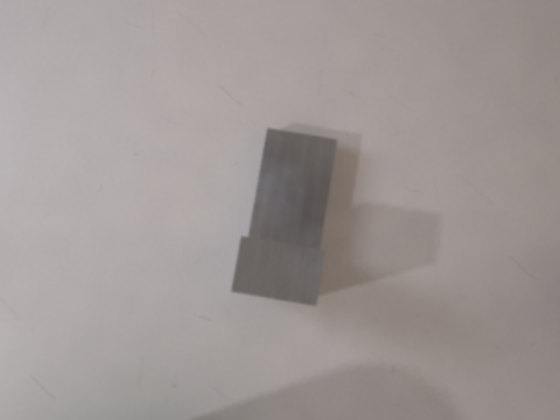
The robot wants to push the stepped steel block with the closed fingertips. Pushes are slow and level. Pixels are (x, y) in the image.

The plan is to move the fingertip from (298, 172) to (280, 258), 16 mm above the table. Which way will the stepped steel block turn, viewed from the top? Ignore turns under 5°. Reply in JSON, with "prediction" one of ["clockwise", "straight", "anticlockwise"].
{"prediction": "straight"}
